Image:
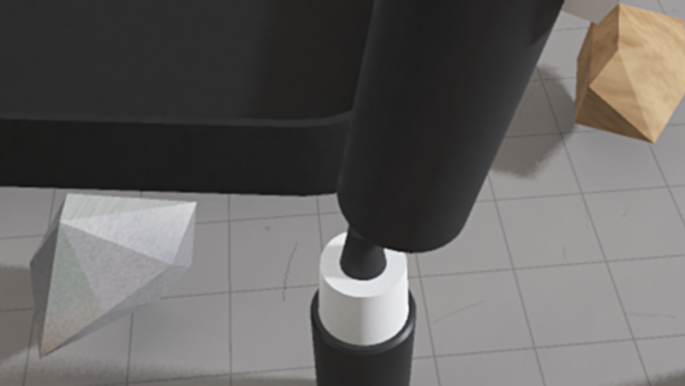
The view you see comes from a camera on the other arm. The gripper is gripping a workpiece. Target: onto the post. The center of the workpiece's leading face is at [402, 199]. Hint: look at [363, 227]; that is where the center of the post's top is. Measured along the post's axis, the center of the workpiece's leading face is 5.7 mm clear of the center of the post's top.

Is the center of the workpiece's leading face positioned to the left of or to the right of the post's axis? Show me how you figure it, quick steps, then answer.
Leading end at [402, 199], post at [363, 227]
Gap along the axis ≈ 5.7 mm
Pushed straight on, it lands at [401, 225]
Its miss has a component of 38.0 px to the right
Scale that way ≈ 6.56 px/mm
Offset = 38.0 / 6.56 = 5.8 mm
Answer: right

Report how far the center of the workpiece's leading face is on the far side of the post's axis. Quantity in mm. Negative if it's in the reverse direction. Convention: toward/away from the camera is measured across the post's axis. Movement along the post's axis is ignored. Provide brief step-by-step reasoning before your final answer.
Leading end at [402, 199], post at [363, 227]
Gap along the axis ≈ 5.7 mm
Pushed straight on, it lands at [401, 225]
Its miss has a component of 3.3 px further from the camera
Scale that way ≈ 4.94 px/mm
Offset = 3.3 / 4.94 = 0.7 mm
Answer: 0.7

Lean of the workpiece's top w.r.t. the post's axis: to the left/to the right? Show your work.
Leading end at [402, 199]
30 mm back along its center line: [455, 36]
If it were straight, that would be at [413, 19]
The difference has a component of 41.6 px to the right
At about 8.68 px/mm, that's 41.6 / 8.68 = 4.8 mm
Its top leans asin(4.8 / 30) = 9° that way, so its leading end points to the left
Answer: right

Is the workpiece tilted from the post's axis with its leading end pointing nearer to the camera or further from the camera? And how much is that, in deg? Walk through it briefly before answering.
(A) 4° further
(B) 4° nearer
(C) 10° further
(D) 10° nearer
If it were straight, the workpiece would be seen about 44° from end-on
It's seen about 40° from end-on
Its top leans 44 - 40 = 4° nearer to the camera, so its leading end points further from the camera
Answer: A

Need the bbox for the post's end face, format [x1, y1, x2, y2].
[348, 216, 378, 239]

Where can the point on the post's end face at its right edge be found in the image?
[378, 227]

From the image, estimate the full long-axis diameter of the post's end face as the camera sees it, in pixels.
30

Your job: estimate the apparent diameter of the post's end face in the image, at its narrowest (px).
23
